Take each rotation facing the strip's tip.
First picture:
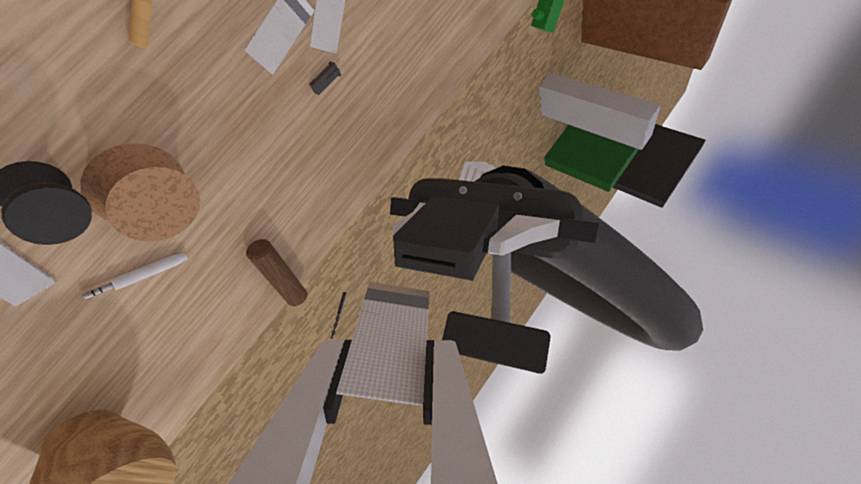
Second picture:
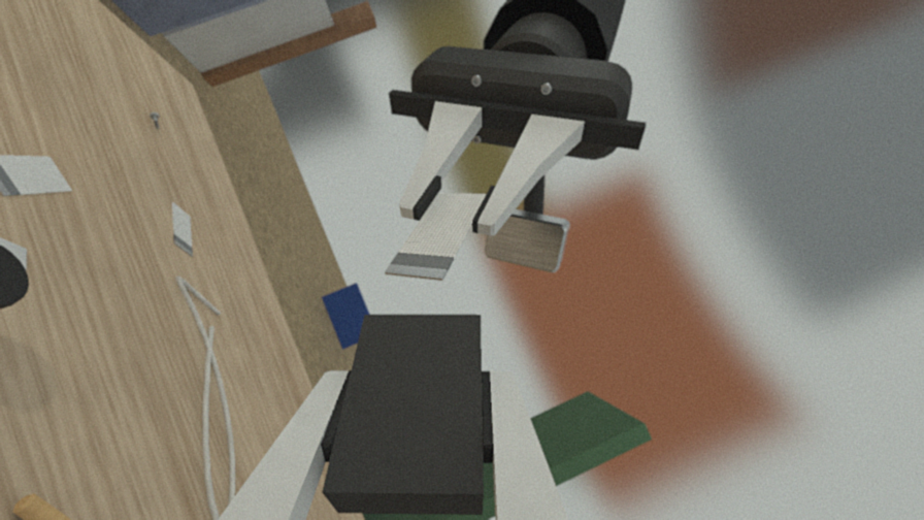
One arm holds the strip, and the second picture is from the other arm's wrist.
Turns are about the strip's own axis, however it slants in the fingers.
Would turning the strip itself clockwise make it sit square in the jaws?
Yes
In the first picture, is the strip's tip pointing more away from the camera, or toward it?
Away
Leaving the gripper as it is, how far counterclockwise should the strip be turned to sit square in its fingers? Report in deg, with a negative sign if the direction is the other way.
-11
